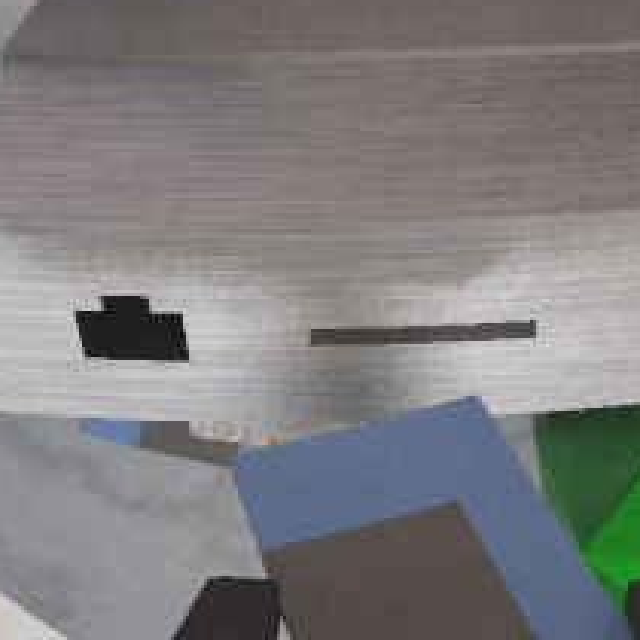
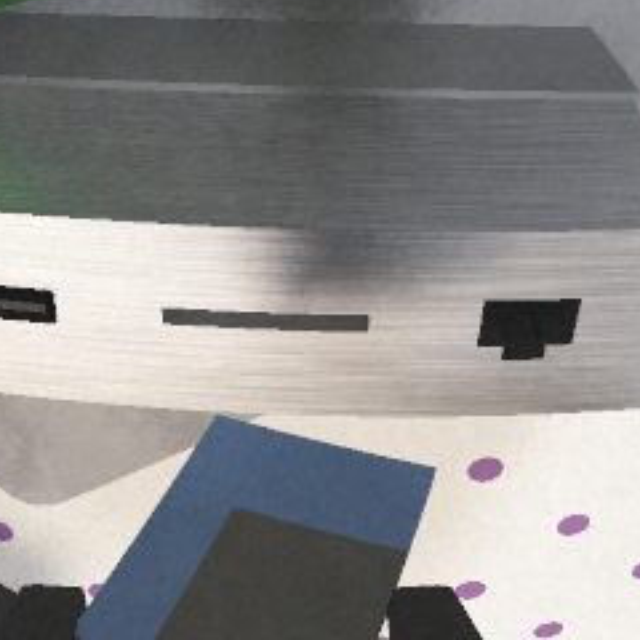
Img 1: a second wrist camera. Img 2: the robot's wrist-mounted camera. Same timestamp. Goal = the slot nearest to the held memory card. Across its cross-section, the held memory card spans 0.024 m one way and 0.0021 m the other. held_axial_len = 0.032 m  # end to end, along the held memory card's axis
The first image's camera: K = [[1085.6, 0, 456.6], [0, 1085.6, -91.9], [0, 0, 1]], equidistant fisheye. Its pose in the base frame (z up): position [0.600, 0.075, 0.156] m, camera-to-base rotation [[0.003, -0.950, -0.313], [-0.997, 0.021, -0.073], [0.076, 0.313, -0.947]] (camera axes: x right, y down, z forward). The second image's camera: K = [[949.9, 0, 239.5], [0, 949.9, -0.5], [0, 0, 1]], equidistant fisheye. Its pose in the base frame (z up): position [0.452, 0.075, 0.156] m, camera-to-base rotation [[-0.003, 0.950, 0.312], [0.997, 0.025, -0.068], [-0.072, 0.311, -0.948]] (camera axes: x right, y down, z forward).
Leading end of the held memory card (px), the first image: (355, 432)
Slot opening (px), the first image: (423, 335)
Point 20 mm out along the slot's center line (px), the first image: (434, 470)
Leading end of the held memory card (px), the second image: (323, 447)
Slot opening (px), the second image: (265, 321)
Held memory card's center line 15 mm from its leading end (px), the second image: (273, 549)
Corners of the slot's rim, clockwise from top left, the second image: (161, 307), (369, 315), (368, 332), (162, 324)
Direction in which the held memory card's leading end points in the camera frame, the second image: [0.37, -0.29, 0.88]
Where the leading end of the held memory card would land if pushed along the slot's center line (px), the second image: (323, 344)
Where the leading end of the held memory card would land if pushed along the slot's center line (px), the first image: (355, 313)
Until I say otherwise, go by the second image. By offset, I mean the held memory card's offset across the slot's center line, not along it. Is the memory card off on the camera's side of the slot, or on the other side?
the other side
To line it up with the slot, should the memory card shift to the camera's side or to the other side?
the camera's side
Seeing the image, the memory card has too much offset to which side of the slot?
The right
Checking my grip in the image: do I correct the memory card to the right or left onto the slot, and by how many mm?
Left, 7.1 mm
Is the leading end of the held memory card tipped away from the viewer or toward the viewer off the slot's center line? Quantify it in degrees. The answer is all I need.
0°
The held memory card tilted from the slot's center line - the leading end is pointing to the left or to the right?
Right
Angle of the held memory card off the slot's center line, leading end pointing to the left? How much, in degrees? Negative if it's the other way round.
-18
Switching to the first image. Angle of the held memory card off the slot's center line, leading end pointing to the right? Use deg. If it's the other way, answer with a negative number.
-18
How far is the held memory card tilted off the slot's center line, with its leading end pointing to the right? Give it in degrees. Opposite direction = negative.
-18
